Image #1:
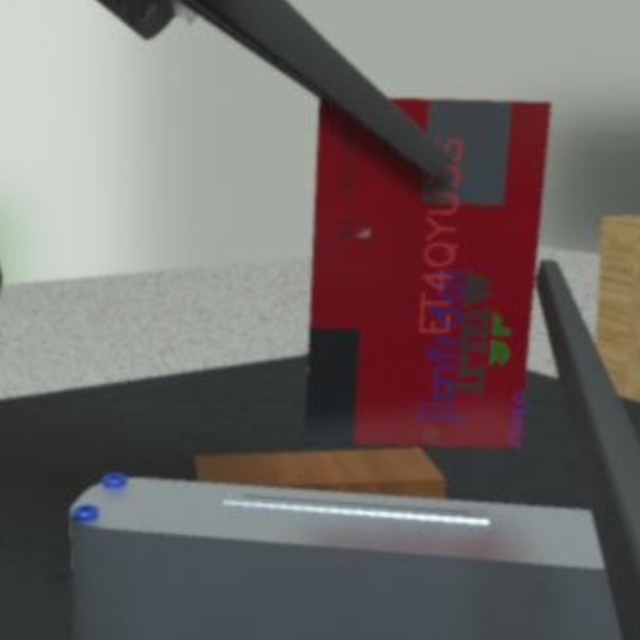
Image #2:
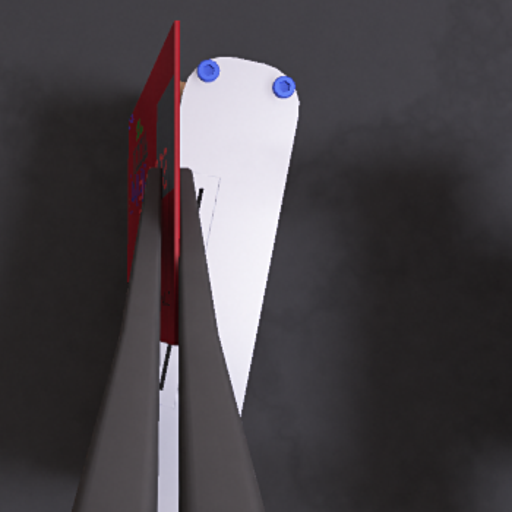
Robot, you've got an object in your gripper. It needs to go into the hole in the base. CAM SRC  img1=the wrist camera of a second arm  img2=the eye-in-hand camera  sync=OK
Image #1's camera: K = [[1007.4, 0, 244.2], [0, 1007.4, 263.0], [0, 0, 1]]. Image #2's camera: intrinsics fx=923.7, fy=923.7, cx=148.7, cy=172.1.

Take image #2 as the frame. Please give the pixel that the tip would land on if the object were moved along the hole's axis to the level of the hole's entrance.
(128, 227)
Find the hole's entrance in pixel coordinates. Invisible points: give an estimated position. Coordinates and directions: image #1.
(354, 504)
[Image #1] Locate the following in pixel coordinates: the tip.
(411, 445)
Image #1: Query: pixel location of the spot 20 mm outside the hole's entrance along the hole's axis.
(355, 423)
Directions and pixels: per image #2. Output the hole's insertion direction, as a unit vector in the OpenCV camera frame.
[-0.04, 0.12, 0.99]
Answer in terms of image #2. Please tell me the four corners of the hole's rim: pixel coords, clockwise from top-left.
(198, 191), (203, 192), (163, 386), (159, 385)
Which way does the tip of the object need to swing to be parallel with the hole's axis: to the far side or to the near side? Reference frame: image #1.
near side
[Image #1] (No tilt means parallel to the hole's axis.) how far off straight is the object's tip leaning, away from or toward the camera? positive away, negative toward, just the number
+4°
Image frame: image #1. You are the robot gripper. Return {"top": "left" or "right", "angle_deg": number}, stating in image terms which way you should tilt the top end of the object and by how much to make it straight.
{"top": "left", "angle_deg": 2}
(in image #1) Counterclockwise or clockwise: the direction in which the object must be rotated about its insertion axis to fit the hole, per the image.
clockwise
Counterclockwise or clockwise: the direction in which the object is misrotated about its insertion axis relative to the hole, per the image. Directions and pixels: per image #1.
counterclockwise
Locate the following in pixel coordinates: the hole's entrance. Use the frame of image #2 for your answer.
(181, 287)
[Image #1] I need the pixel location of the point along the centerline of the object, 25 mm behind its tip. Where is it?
(418, 349)
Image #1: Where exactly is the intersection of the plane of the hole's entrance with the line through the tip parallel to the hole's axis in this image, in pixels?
(410, 482)
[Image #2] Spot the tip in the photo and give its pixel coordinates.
(129, 225)
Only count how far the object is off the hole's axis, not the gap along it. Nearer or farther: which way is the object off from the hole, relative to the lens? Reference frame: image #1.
Farther
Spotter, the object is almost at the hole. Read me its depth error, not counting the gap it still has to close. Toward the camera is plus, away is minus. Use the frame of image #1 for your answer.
-16.2 mm
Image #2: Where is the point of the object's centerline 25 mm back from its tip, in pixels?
(139, 215)
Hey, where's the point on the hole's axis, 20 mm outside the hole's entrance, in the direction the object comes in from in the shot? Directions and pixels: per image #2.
(187, 288)
